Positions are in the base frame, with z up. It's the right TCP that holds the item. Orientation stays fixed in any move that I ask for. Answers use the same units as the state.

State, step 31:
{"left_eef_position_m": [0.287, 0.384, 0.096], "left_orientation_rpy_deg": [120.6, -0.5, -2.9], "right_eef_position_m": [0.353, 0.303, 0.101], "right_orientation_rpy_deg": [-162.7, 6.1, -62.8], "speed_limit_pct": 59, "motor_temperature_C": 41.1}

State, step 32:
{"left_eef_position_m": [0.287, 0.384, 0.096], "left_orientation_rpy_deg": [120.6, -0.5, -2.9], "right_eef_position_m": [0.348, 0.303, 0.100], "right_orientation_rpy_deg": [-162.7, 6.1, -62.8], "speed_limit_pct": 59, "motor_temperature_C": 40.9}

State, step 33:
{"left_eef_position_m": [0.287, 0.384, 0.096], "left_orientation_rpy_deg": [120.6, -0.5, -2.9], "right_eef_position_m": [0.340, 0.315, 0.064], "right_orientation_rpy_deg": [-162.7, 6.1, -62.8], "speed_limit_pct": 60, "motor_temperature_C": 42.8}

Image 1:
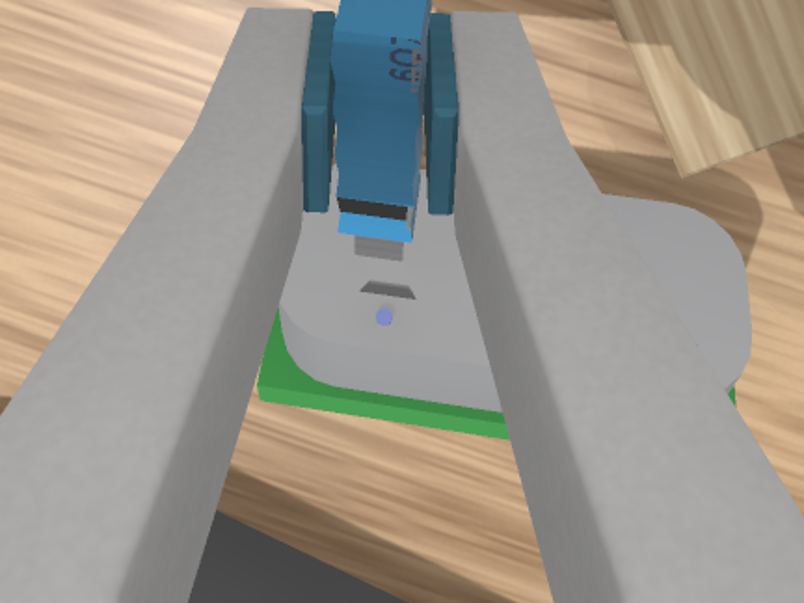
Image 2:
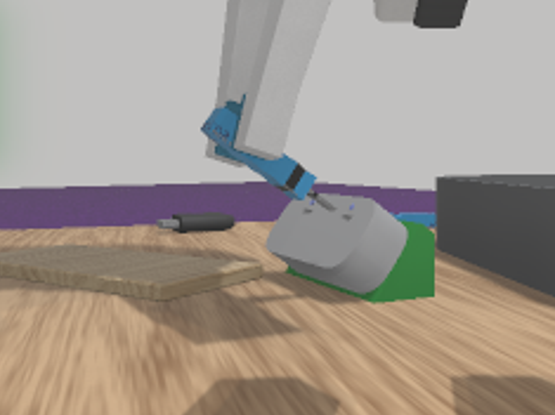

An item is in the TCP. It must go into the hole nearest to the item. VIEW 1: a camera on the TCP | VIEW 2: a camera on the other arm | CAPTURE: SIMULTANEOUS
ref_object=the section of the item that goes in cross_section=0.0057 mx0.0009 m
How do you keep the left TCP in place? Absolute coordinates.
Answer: [0.287, 0.384, 0.096]
